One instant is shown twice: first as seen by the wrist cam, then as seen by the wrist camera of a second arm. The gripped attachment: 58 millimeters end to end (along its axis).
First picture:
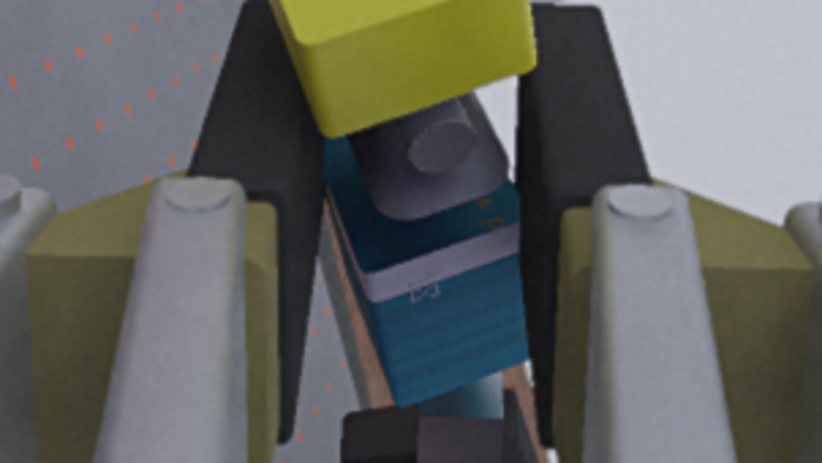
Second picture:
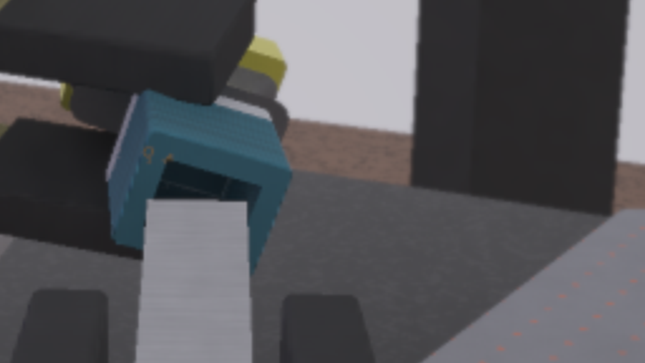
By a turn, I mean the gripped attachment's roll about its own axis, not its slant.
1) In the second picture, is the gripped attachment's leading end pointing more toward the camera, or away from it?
Toward
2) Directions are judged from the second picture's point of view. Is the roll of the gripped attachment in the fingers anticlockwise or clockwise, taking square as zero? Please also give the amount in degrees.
Clockwise, 19°
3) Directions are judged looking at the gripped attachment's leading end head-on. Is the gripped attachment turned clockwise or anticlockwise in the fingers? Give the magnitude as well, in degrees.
Clockwise, 19°
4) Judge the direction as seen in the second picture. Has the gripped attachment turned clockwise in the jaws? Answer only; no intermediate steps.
Yes
